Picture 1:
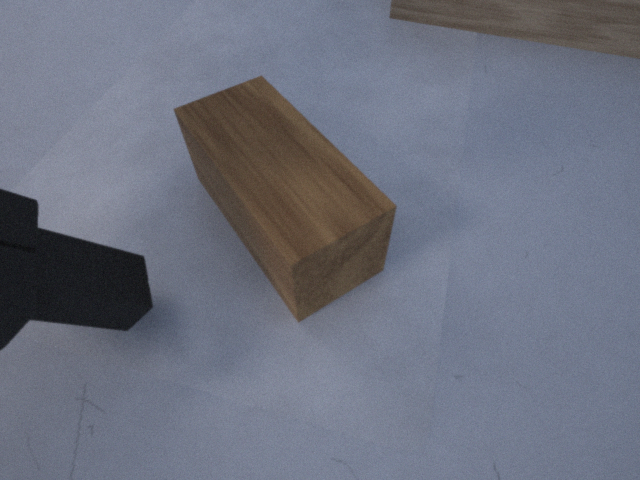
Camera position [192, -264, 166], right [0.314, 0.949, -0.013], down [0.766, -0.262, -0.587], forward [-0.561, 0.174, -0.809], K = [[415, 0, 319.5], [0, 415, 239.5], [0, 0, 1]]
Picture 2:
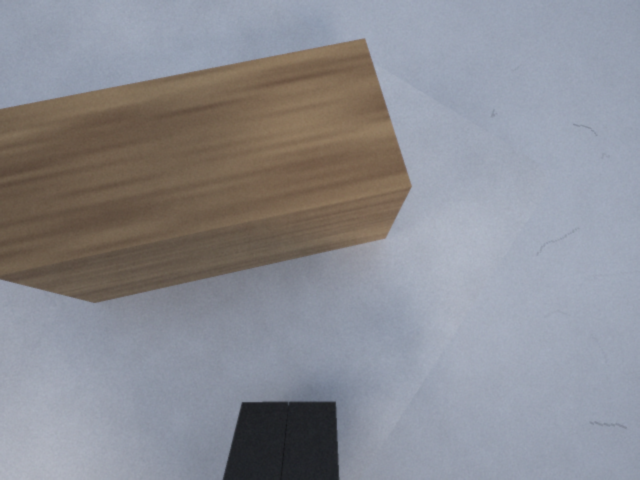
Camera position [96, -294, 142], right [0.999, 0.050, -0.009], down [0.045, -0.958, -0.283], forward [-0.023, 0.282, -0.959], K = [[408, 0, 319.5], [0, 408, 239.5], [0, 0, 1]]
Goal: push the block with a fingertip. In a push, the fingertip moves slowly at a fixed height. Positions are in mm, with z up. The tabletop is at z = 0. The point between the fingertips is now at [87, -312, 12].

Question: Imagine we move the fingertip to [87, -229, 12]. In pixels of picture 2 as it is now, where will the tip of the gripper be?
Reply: [306, 165]

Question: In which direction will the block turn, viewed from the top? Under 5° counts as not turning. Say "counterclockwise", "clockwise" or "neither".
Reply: counterclockwise

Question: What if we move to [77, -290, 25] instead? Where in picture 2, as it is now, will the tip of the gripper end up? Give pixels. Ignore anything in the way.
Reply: [256, 342]

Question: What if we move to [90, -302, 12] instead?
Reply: [301, 387]

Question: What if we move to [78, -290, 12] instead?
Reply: [266, 344]

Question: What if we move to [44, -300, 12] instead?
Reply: [153, 370]
